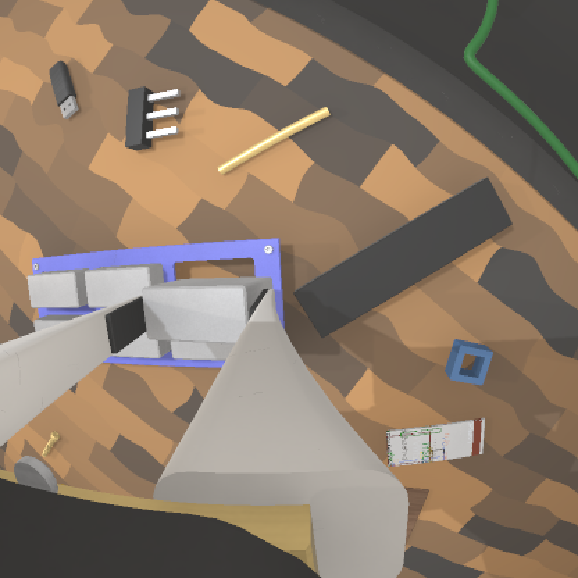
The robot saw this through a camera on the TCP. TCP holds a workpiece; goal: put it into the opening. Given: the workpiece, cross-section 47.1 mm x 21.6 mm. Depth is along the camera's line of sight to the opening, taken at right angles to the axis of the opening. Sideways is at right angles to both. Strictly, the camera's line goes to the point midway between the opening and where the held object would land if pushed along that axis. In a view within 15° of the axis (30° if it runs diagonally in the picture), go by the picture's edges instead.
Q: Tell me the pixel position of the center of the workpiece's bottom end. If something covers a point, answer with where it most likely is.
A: (225, 301)
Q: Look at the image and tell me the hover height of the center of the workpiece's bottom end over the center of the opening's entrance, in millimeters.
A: 31.5 mm
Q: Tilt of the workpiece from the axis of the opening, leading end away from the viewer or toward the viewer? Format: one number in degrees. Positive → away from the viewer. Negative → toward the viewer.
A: -6
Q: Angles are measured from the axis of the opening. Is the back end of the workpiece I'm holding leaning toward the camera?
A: No.
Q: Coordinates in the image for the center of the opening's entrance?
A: (213, 280)
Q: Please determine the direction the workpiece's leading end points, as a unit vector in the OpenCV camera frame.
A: [0.13, -0.13, 0.98]
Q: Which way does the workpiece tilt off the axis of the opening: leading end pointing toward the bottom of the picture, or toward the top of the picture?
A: Down
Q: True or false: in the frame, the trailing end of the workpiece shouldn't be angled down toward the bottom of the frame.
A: False
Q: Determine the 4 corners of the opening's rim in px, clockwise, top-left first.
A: (172, 262), (254, 257), (257, 299), (176, 301)
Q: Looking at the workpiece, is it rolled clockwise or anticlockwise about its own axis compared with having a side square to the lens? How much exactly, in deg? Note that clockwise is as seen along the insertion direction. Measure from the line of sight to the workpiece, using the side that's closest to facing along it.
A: Clockwise, 18 degrees
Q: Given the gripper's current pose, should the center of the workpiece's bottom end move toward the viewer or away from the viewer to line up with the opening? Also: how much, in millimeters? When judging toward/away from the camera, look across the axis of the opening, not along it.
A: Away, 13.8 mm
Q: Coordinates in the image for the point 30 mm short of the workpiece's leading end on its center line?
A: (191, 314)
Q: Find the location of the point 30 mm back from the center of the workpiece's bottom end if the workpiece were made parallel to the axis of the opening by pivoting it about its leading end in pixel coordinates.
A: (200, 317)
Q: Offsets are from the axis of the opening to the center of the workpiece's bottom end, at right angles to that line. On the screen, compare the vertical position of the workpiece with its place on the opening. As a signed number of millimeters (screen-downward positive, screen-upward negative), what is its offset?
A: +11.9 mm
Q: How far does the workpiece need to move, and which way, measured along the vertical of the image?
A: 11.9 mm toward the top
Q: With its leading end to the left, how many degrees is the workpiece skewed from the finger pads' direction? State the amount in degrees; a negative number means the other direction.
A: -13
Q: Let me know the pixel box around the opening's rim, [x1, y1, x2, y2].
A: [172, 257, 257, 301]
